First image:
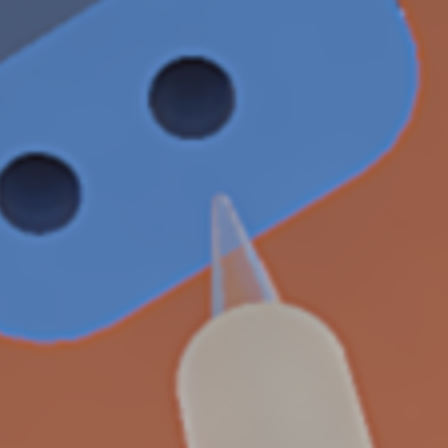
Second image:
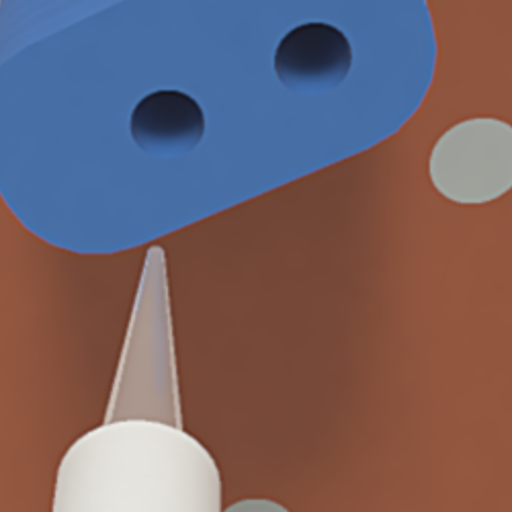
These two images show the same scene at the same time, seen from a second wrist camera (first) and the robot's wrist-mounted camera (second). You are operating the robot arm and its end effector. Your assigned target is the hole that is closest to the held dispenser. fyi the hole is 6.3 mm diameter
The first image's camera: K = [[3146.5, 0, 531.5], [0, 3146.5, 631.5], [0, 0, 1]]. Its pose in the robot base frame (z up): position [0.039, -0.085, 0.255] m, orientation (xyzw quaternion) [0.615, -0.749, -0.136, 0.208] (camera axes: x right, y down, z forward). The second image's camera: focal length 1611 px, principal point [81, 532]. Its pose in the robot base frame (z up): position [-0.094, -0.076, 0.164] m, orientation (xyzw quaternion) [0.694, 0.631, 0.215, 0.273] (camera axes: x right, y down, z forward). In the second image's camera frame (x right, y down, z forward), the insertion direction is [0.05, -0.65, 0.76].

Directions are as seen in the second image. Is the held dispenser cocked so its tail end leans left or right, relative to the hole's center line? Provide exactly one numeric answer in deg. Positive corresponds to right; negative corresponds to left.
-2
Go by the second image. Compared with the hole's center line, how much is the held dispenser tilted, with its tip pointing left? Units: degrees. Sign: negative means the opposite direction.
-2
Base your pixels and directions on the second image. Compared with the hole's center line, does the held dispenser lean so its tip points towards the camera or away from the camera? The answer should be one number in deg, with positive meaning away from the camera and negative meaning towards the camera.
1
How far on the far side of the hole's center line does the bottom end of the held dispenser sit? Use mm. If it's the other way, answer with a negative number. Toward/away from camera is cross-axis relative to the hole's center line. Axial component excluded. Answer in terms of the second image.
0
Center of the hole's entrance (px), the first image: [192, 98]
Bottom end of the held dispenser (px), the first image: [220, 203]
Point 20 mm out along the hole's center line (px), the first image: [207, 193]
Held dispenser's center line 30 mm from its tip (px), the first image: [265, 392]
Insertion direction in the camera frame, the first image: [-0.14, -0.46, 0.88]
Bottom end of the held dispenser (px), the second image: [155, 253]
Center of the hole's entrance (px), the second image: [167, 124]
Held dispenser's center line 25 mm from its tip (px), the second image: [140, 453]
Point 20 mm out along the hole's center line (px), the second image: [165, 247]
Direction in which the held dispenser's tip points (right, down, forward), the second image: [0.07, -0.63, 0.77]
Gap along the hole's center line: 21 mm
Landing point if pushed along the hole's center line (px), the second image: [158, 121]
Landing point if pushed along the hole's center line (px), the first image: [203, 101]
